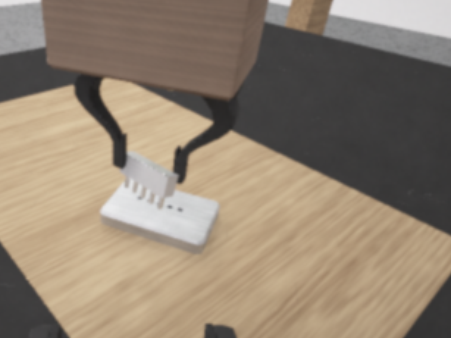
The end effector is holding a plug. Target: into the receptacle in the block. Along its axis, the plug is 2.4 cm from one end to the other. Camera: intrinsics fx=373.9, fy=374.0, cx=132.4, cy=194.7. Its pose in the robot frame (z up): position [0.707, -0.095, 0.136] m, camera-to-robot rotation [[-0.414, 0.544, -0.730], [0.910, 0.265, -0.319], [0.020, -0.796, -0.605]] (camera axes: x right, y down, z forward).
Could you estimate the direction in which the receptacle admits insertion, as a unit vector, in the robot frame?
[0.00, 0.00, -1.00]
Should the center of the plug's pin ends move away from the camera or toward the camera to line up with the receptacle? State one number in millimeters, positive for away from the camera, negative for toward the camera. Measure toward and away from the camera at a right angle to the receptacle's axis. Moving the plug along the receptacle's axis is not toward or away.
30
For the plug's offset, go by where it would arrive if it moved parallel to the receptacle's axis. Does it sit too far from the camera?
No.
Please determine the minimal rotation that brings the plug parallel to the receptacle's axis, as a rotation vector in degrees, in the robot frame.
[3, 16, 0]
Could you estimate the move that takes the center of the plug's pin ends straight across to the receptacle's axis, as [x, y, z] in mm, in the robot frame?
[-32.9, 1.3, 0.0]
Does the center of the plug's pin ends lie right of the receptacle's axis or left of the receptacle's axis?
Left
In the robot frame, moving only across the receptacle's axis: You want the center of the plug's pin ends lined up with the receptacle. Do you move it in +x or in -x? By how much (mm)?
-x, 33 mm
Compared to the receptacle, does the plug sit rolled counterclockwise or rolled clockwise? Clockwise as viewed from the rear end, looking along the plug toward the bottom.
Clockwise
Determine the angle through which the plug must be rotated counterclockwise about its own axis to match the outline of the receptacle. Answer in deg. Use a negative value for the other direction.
26
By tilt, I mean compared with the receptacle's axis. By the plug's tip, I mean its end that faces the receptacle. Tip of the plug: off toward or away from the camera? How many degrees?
Toward, 14°
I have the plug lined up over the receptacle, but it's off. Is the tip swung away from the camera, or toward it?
Toward the camera.
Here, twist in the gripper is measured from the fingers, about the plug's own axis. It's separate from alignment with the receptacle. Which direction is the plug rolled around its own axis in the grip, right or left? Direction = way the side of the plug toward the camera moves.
Left
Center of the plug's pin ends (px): x=142, y=197
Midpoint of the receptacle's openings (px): x=159, y=203
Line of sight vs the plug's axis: 66 degrees
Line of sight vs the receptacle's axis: 52 degrees
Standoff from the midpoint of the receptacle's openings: 28 mm
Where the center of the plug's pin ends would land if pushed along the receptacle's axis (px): x=140, y=230
